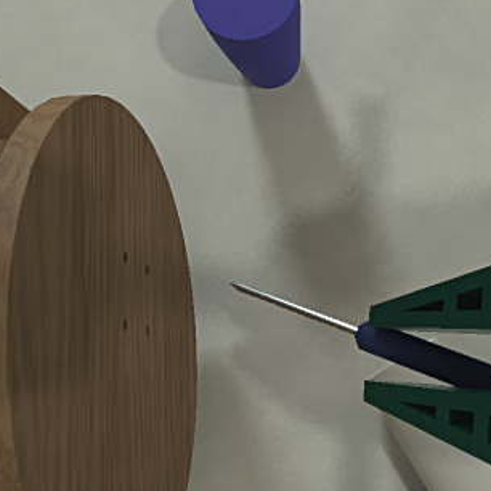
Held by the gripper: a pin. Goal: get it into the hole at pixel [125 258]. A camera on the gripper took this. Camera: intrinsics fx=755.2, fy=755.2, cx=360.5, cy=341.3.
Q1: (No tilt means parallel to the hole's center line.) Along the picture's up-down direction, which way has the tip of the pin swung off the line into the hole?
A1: Upward

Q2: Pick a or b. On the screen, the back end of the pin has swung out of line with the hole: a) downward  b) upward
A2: a
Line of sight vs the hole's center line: 70.8°

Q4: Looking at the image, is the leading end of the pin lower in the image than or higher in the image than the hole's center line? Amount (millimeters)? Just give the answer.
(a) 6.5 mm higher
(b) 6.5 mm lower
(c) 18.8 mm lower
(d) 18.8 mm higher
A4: b
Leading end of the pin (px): [229, 283]
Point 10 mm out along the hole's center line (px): [168, 256]

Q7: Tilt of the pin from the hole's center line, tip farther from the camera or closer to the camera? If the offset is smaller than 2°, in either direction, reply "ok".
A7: Farther

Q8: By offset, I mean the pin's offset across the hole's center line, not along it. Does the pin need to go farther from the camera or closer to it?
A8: Farther from the camera, by 3.1 mm.
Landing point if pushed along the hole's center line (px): [122, 286]
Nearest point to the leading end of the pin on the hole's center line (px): [231, 254]
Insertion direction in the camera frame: [-1.00, 0.03, 0.04]
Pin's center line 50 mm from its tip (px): [428, 358]
